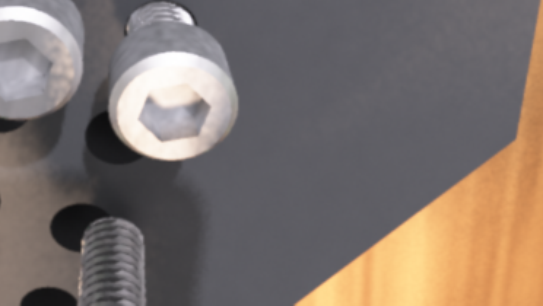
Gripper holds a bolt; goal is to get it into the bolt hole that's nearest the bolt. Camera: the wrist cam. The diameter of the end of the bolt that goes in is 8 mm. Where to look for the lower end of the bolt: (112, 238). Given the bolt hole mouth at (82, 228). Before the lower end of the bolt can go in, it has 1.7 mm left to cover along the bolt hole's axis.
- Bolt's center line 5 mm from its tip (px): (112, 269)
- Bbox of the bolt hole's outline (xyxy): [50, 203, 114, 252]
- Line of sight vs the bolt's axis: 46 deg
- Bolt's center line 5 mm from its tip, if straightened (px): (113, 269)
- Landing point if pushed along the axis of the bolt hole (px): (112, 228)
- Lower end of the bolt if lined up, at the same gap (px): (81, 238)
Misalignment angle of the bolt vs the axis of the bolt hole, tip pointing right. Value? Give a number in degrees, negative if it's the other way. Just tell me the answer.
1
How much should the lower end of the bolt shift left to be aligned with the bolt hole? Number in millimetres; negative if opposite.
4
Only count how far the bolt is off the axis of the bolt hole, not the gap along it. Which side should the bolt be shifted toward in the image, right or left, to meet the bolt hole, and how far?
Left, 4 mm
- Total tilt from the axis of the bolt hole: 1 deg
